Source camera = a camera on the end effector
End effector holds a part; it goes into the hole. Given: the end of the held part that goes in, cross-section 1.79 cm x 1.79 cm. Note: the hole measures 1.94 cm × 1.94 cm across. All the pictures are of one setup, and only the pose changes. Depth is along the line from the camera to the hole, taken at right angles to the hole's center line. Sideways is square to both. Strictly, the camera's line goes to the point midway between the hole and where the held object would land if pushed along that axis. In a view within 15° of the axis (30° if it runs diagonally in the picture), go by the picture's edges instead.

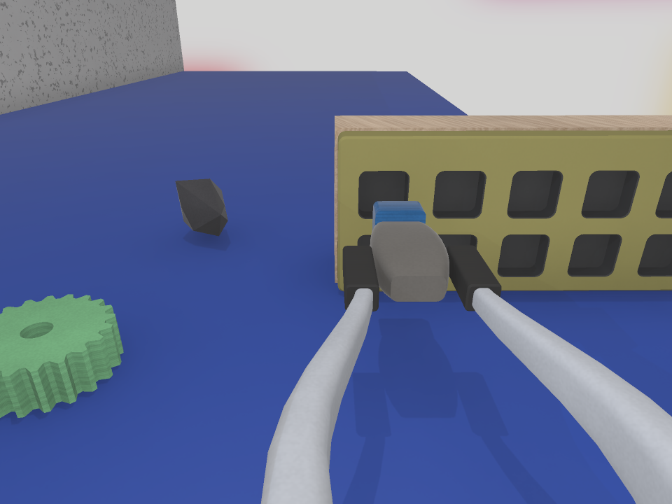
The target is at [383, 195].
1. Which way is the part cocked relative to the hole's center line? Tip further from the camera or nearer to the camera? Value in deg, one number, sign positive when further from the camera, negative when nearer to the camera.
0
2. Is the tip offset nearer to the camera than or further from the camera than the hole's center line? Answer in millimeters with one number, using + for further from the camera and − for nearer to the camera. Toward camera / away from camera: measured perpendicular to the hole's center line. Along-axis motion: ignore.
6.4
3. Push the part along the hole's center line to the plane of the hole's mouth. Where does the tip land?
[390, 208]

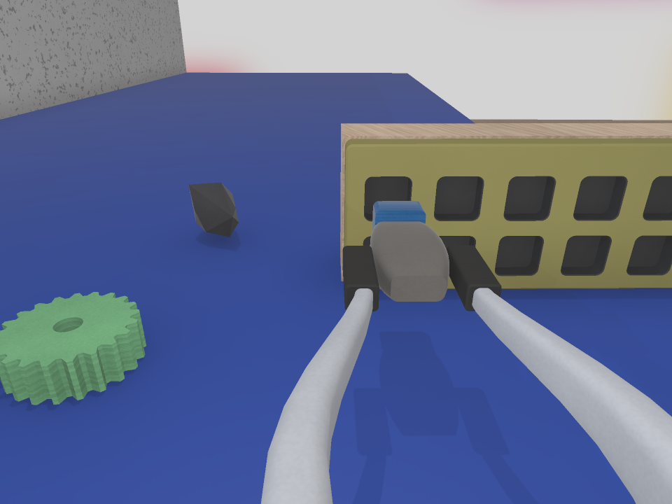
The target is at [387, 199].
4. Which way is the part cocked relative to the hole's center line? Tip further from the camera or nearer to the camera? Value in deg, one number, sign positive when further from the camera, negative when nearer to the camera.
0
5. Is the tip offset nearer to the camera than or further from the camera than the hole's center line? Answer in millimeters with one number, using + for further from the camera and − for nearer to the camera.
0.0
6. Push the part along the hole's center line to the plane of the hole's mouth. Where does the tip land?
[387, 199]

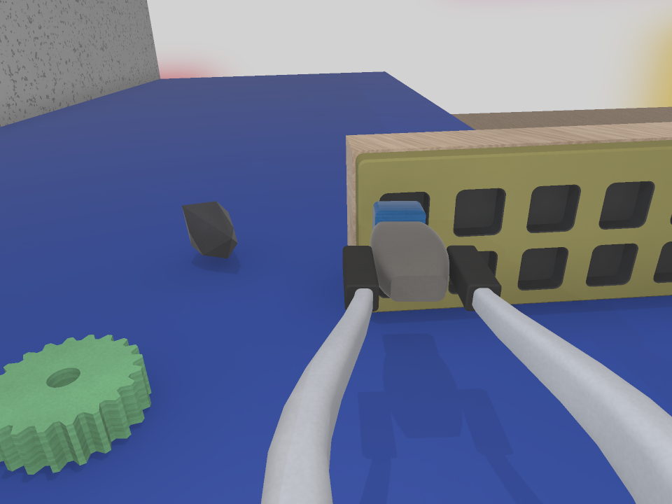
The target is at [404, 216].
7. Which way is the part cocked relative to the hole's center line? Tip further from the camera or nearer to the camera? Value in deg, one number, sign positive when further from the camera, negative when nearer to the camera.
2
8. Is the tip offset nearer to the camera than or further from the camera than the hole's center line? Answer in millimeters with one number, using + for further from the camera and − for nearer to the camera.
-4.1
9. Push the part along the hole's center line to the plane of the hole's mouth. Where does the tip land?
[390, 212]

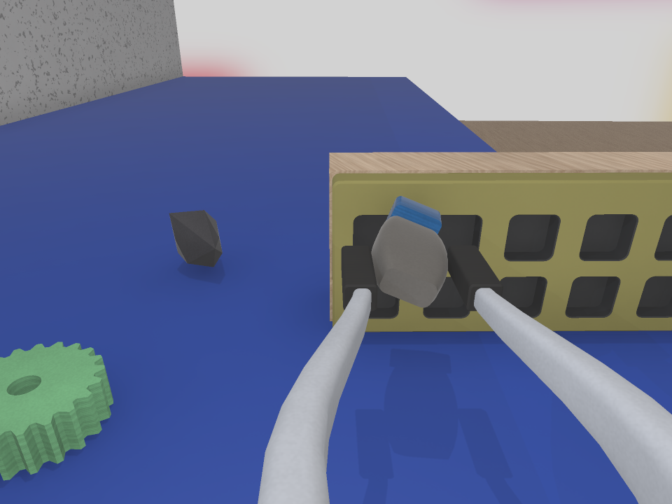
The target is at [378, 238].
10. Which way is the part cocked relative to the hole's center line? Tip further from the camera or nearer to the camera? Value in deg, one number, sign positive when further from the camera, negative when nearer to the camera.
3
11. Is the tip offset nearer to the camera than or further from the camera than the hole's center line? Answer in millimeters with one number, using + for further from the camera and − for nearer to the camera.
-4.9
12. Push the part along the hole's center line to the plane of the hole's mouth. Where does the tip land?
[407, 217]
